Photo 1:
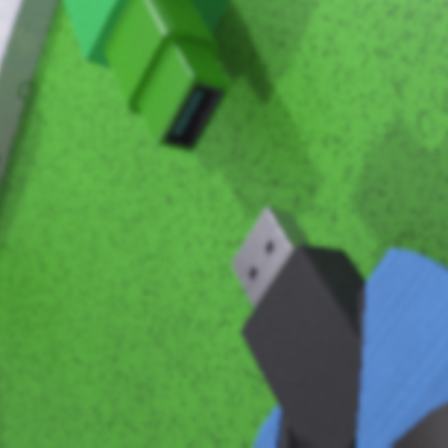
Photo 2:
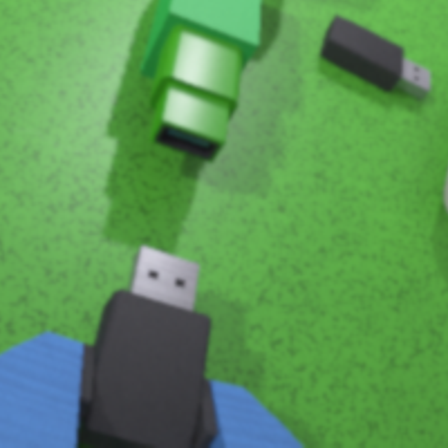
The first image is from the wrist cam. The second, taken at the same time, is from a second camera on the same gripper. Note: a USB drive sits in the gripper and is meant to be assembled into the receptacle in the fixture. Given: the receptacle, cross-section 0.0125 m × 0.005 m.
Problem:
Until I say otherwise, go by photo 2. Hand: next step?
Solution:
It's lined up and straight, so slide it straight in.
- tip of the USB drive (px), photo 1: [259, 237]
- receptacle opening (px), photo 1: [193, 117]
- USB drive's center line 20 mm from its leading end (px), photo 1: [314, 329]
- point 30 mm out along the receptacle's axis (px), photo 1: [253, 226]
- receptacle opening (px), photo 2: [187, 142]
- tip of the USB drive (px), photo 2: [166, 260]
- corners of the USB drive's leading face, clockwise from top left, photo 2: [141, 244], [200, 263], [191, 274], [133, 256]
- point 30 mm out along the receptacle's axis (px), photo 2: [168, 249]
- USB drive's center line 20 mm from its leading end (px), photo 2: [150, 349]
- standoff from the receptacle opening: 32.7 mm
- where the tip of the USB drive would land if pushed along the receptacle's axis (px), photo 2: [187, 142]
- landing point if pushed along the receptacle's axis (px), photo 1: [193, 116]
